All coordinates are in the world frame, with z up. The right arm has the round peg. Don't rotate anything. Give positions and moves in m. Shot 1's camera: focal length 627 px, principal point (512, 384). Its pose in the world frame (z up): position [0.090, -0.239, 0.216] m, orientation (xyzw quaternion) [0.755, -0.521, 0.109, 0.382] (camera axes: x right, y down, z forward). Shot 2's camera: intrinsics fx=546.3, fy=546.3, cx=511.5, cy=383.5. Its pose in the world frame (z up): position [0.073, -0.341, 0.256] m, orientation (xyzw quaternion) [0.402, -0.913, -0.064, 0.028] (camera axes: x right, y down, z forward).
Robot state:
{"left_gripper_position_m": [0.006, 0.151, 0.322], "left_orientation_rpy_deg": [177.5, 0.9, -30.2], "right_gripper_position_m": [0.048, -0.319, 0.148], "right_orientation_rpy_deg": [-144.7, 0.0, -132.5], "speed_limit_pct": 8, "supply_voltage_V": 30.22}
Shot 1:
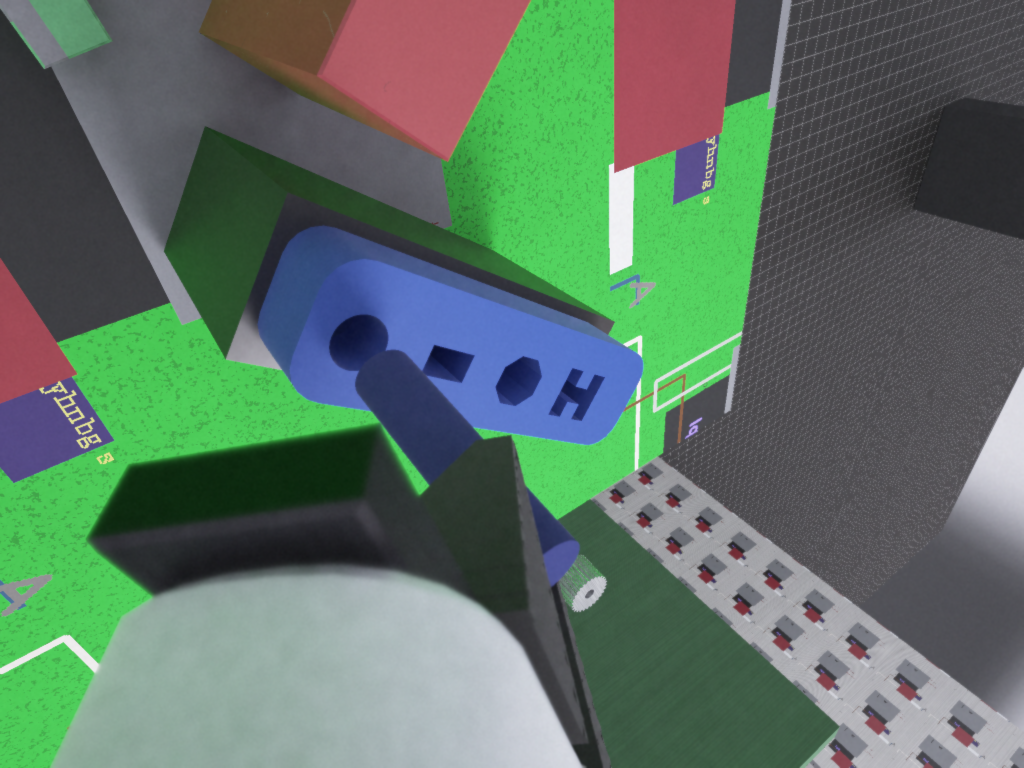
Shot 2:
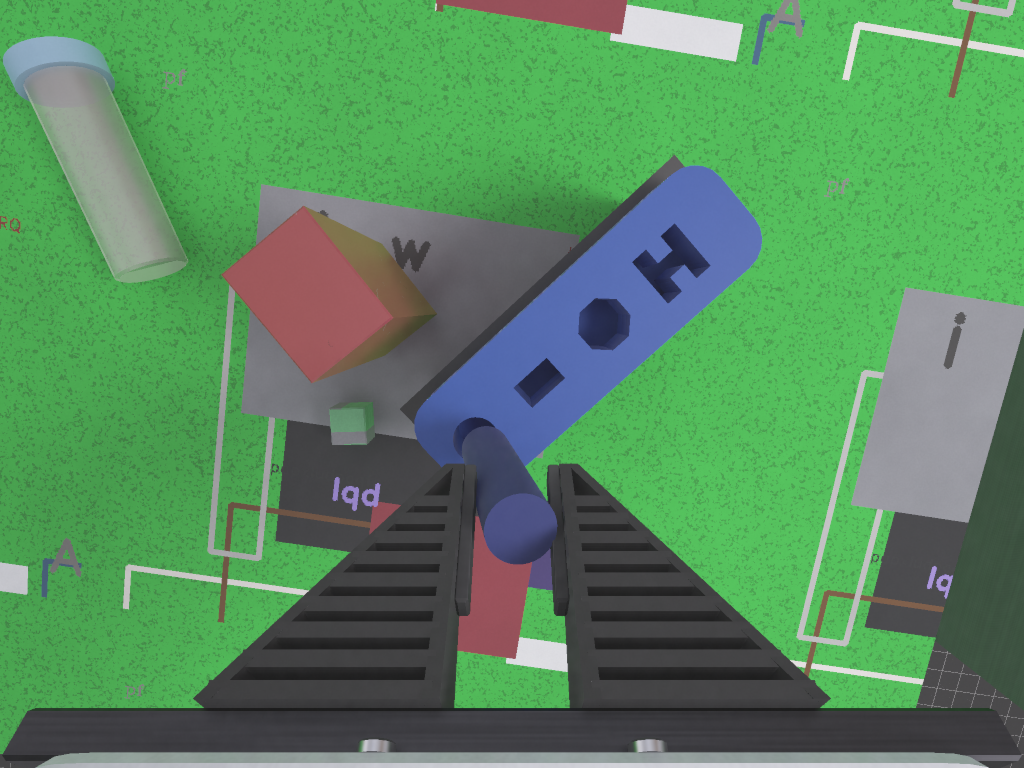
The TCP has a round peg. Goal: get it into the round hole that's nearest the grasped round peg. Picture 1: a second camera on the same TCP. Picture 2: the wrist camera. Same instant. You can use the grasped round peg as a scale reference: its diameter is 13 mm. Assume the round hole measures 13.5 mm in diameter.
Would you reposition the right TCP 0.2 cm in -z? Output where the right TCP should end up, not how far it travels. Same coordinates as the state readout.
[0.048, -0.319, 0.146]
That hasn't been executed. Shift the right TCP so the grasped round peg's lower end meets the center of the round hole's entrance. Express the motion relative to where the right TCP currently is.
[0.002, 0.002, -0.010]
